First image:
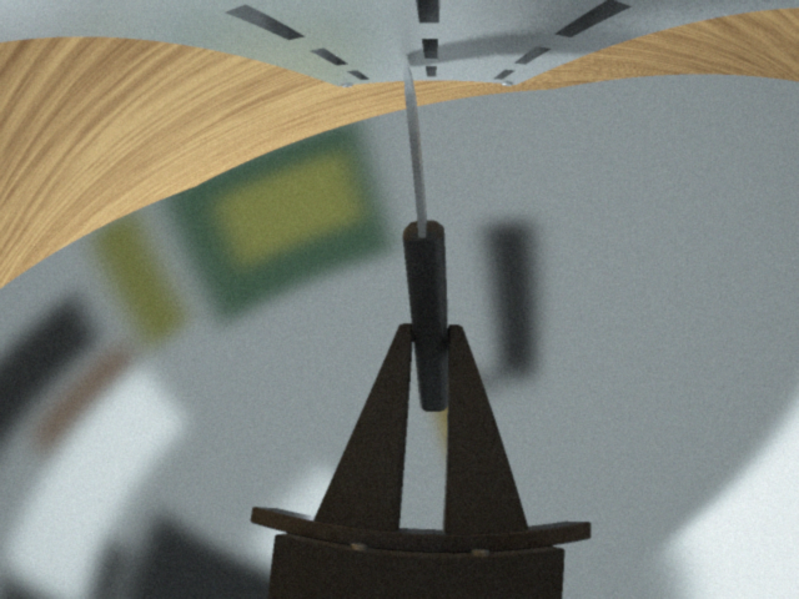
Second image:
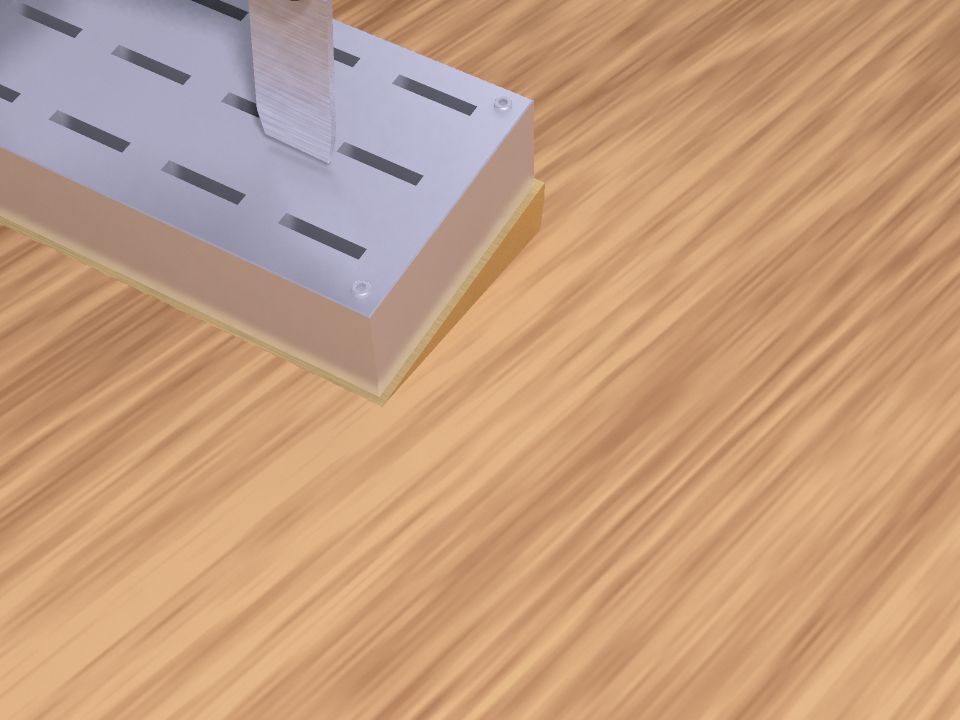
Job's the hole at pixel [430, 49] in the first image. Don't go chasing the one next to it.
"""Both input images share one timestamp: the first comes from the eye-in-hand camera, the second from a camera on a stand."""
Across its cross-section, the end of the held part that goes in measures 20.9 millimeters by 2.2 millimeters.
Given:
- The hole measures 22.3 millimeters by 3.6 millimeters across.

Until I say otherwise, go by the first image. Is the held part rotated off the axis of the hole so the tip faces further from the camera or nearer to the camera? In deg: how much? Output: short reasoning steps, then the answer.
Tip at [408, 69]
50 mm back along its center line: [423, 222]
If it were straight, that would be at [412, 224]
The difference has a component of 1.5 px further from the camera
At about 0.89 px/mm, that's 1.5 / 0.89 = 1.7 mm
Its tail end leans asin(1.7 / 50) = 2° that way, so its tip points nearer to the camera
=> 2 degrees nearer
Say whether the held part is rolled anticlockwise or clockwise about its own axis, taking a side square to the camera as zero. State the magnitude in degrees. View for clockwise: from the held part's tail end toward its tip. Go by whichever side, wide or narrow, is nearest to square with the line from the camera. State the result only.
3 degrees anticlockwise
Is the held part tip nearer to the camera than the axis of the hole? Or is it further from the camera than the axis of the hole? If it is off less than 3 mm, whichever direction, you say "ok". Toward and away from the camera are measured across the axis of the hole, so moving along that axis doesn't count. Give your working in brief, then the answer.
The first image: tip at [408, 69], hole at [430, 49]
The second image: tip at [297, 146], hole at [262, 113]
Let g be the gap along the axis, d the offset away from the first image's camera, and s the offset to the right in the first image
s ≈ -6.2 mm
In the first image it looks 6.0 mm out along the axis: 0.97 g + 0.25 d + 0.01 s = 6.0
In the second image it looks 6.8 mm across the axis (right is positive): 0.72 d + 0.69 s = 6.8
Solving: g = 2.3 mm, d = 15.4 mm
=> Further
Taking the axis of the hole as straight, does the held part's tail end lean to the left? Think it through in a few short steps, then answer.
Tip at [408, 69]
50 mm back along its center line: [423, 222]
If it were straight, that would be at [412, 224]
The difference has a component of 10.2 px to the right
At about 3.05 px/mm, that's 10.2 / 3.05 = 3.3 mm
Its tail end leans asin(3.3 / 50) = 4° that way, so its tip points to the left
=> No
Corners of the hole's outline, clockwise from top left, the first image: [421, 38], [438, 38], [437, 58], [424, 58]
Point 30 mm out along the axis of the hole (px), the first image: [433, 161]
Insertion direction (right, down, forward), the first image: [-0.04, -0.85, -0.52]
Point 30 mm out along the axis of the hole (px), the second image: [246, 23]
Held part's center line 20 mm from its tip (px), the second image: [294, 86]
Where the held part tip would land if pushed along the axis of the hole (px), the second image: [298, 153]
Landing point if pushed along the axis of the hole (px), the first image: [407, 61]
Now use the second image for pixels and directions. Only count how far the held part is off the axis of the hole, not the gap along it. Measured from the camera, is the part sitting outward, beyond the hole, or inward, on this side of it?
Inward
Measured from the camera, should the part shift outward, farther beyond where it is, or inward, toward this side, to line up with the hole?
Outward
